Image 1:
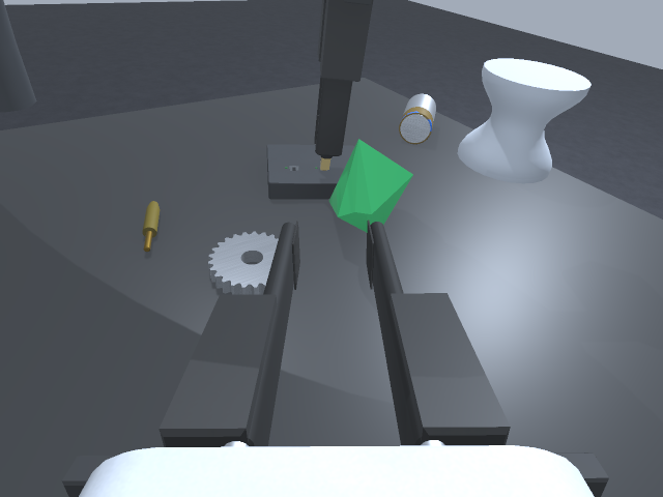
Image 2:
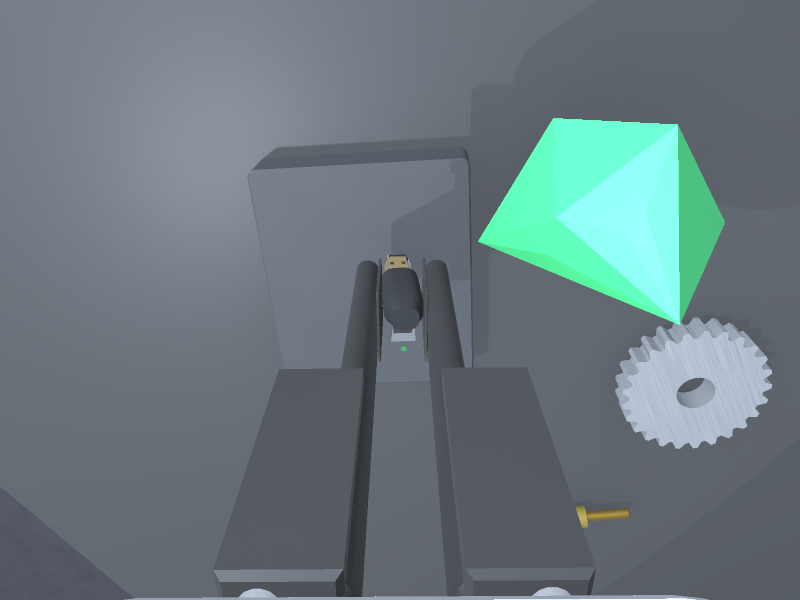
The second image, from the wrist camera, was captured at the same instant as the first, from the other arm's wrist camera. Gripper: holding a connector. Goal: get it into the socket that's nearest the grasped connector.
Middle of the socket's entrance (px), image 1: (324, 168)
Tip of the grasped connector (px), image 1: (324, 167)
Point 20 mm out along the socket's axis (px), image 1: (326, 145)
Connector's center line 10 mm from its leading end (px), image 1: (325, 157)
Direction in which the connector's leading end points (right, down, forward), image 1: [-0.13, 0.69, 0.71]
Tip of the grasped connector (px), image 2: (396, 266)
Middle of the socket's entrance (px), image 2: (397, 265)
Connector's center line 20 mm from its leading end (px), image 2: (401, 293)
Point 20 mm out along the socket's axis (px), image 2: (394, 294)
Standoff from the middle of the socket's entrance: 1 mm
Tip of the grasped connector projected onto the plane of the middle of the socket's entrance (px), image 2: (396, 265)
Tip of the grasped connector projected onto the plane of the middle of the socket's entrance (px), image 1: (324, 168)

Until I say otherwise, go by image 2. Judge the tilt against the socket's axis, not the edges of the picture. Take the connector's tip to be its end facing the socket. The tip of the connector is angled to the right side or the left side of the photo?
It is angled to the left side.

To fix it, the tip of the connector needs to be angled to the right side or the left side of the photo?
It needs to be angled to the right side.

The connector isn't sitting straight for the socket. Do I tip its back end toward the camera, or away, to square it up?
Away

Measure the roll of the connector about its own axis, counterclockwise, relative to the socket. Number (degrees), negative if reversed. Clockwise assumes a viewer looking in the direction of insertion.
-3

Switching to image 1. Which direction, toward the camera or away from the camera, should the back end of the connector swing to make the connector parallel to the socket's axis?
Away

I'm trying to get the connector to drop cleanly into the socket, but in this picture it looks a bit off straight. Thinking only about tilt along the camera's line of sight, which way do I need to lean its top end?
Away from the camera
